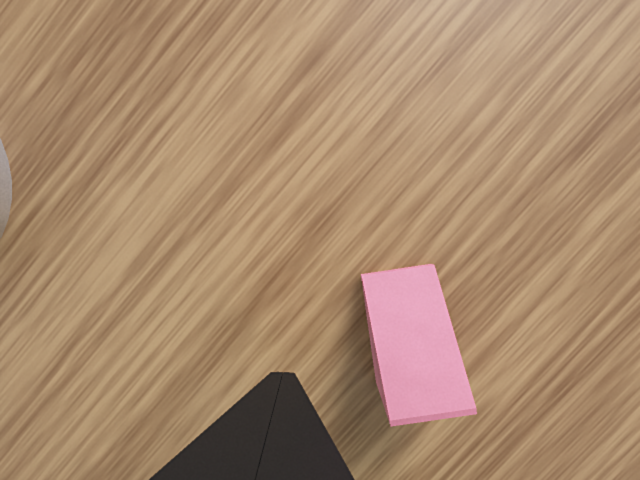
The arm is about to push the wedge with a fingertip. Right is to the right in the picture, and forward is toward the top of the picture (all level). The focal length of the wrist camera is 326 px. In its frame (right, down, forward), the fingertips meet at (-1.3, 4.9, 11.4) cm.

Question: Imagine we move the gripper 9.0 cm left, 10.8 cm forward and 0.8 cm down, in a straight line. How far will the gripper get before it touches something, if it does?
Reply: All the way

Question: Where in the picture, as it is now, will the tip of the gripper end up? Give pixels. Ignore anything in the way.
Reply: (19, 64)
